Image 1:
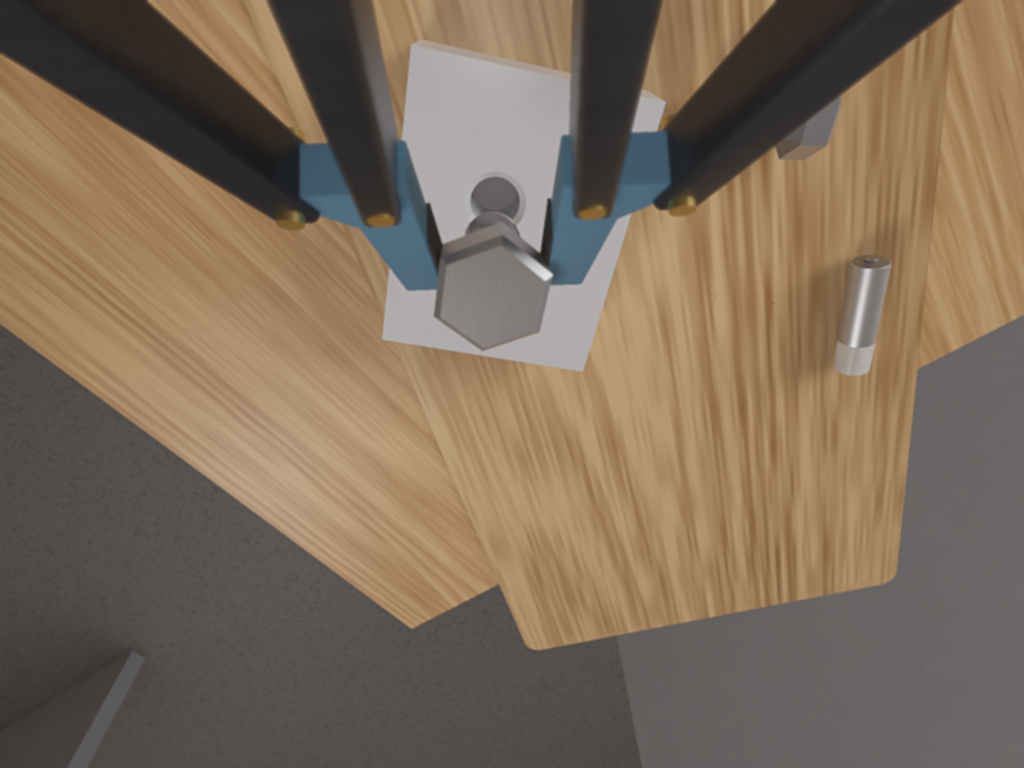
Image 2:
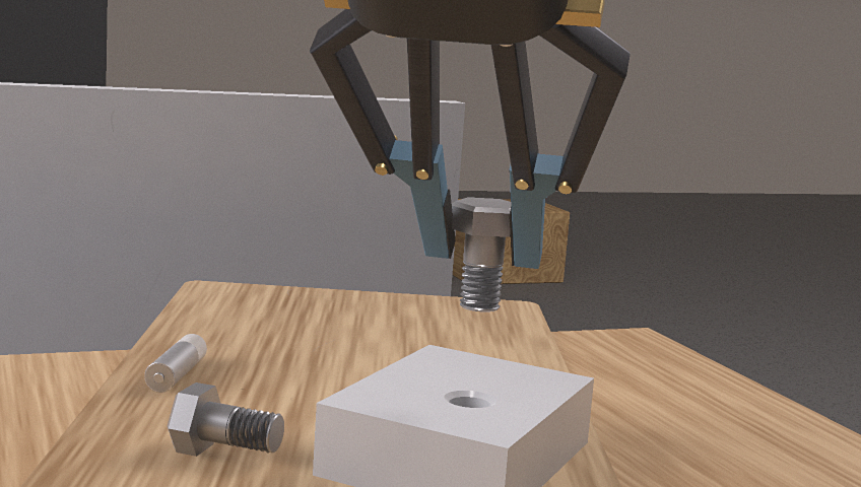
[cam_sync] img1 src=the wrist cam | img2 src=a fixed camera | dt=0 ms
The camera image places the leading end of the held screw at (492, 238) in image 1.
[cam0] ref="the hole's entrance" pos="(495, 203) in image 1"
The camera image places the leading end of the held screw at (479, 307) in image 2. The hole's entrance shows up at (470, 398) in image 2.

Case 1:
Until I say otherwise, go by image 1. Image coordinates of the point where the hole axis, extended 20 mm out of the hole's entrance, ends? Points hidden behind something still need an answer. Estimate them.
(495, 222)
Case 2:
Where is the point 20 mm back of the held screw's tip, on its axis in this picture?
(492, 264)
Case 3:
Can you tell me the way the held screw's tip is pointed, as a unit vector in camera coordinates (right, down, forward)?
[-0.03, -0.53, 0.85]
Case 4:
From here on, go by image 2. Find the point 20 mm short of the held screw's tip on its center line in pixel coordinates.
(483, 256)
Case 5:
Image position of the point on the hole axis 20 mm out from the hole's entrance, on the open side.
(474, 350)
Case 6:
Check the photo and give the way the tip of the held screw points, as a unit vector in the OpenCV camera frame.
[-0.07, 0.98, 0.20]
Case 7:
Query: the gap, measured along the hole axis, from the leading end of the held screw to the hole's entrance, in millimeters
38.0 mm
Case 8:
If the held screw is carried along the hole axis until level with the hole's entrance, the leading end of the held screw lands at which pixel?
(472, 400)
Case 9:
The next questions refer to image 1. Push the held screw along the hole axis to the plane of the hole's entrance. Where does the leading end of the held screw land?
(492, 200)
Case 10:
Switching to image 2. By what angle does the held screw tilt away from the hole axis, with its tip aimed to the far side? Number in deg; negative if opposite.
0.1
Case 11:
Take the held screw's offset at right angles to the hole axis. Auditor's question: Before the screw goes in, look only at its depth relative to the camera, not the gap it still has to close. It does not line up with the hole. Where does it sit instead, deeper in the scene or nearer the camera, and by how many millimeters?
Nearer the camera, 1.2 mm
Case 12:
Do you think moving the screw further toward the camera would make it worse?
Yes
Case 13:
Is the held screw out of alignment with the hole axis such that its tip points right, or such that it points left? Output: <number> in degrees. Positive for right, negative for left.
0.0
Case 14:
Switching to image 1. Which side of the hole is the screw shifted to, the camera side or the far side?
The camera side, 1.0 mm.
